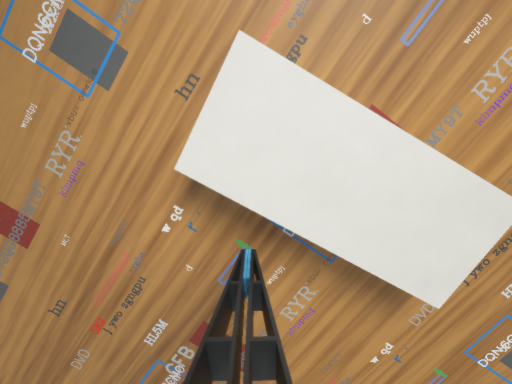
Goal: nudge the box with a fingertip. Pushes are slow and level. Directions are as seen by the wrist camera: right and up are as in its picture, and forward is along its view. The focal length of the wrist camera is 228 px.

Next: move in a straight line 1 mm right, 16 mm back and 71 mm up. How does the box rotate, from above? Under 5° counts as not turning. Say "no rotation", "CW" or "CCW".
CW

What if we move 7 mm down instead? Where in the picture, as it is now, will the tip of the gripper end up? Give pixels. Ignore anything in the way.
(248, 269)
